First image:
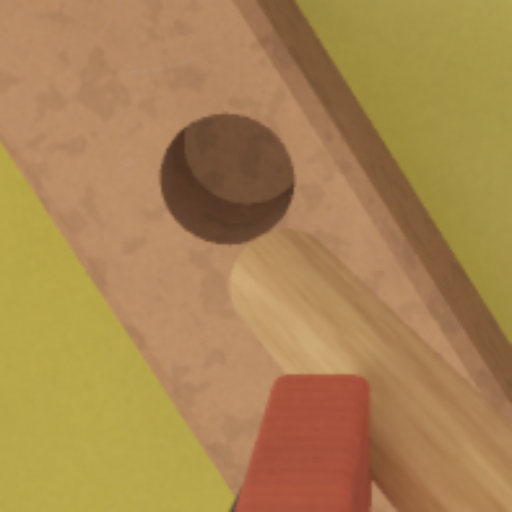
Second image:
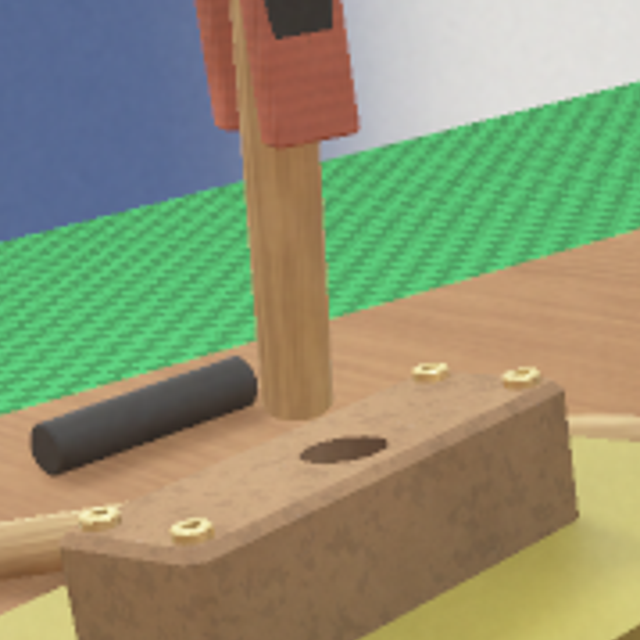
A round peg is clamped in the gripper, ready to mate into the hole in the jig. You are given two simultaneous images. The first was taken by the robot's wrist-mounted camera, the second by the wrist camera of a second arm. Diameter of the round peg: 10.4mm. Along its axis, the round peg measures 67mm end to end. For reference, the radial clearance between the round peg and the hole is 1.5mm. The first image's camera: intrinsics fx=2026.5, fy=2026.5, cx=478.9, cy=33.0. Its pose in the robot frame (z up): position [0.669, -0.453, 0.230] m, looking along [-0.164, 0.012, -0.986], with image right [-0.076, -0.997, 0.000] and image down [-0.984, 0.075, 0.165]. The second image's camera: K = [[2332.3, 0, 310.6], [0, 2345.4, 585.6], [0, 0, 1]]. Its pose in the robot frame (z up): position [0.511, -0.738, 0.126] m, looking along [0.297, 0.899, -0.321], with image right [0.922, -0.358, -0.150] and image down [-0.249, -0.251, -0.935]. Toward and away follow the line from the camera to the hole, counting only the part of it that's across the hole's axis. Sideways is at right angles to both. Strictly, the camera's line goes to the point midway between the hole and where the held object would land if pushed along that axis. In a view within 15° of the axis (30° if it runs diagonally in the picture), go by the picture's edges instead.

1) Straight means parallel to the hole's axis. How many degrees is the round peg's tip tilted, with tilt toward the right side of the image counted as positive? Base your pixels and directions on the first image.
-19°
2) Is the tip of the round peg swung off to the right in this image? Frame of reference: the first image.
No.
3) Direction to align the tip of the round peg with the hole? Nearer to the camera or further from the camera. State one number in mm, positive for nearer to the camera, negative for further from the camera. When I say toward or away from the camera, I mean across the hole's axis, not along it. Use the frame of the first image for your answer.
4.3
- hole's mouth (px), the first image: (227, 179)
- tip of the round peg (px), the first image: (283, 281)
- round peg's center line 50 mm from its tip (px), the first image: (460, 474)
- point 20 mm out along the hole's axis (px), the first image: (200, 232)
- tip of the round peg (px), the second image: (297, 400)
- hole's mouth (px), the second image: (343, 449)
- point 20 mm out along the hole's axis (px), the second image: (323, 317)
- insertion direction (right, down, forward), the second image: [0.15, 0.94, 0.32]
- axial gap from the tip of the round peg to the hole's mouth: 10.4 mm
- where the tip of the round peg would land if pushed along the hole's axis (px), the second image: (308, 470)
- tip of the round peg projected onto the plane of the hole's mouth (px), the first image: (293, 252)
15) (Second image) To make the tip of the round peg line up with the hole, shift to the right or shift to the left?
right
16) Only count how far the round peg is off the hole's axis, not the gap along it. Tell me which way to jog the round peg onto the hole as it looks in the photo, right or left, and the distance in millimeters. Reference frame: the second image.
Right, 5.6 millimeters
